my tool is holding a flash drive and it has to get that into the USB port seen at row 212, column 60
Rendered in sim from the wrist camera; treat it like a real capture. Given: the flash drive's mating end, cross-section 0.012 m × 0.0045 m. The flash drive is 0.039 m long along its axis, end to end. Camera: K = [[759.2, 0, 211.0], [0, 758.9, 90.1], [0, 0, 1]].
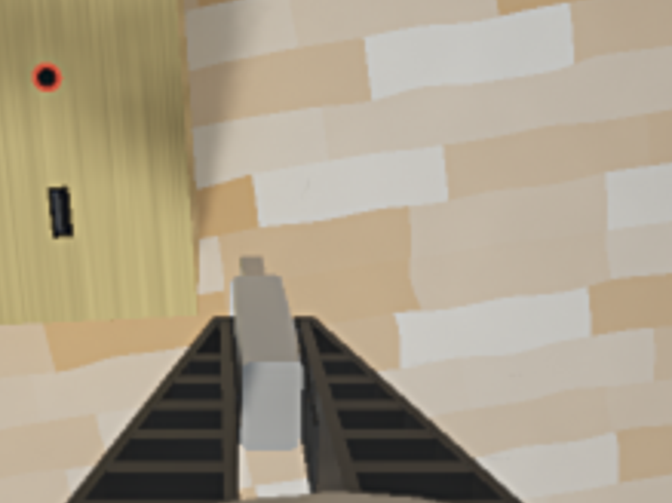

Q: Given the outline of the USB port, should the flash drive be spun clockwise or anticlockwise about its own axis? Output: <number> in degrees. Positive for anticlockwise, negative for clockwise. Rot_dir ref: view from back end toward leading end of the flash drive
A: 3

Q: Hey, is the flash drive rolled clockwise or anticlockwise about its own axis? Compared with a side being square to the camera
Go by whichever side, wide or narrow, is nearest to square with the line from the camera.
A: Clockwise

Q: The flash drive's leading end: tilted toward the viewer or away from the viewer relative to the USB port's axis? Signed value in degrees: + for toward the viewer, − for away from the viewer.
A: 2
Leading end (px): (250, 283)
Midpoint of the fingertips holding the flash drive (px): (263, 347)
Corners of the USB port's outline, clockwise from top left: (46, 187), (69, 185), (74, 237), (52, 238)
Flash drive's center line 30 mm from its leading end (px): (265, 371)
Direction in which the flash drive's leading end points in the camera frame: [-0.03, -0.23, 0.97]
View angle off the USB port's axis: 23°
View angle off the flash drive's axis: 28°
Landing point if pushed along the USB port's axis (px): (245, 235)
